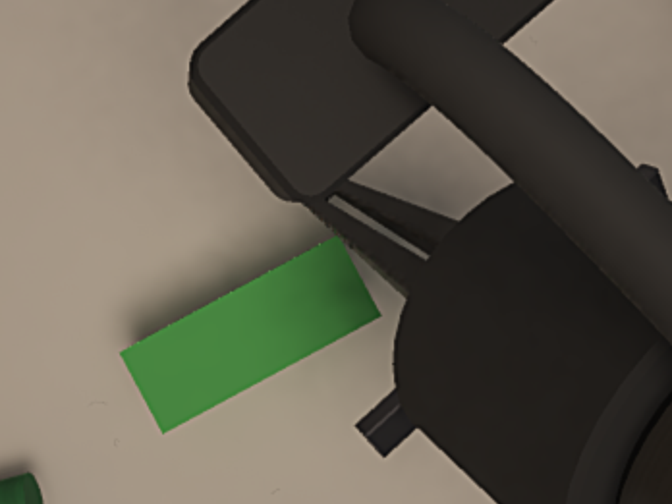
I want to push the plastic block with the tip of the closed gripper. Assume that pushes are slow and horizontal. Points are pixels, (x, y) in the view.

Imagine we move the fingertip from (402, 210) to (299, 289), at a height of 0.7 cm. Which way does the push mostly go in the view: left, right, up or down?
left

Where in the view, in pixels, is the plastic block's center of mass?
(248, 331)

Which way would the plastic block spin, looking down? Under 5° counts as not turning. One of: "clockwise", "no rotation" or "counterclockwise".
no rotation
